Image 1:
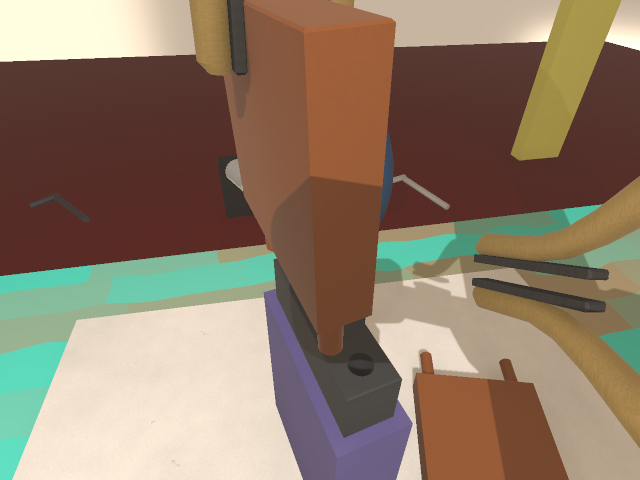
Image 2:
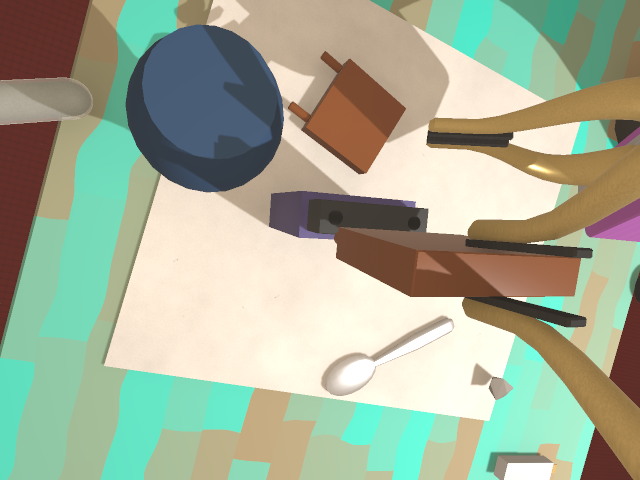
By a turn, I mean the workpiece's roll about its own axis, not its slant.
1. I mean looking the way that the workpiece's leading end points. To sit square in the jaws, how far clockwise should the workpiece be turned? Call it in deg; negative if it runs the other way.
0.0
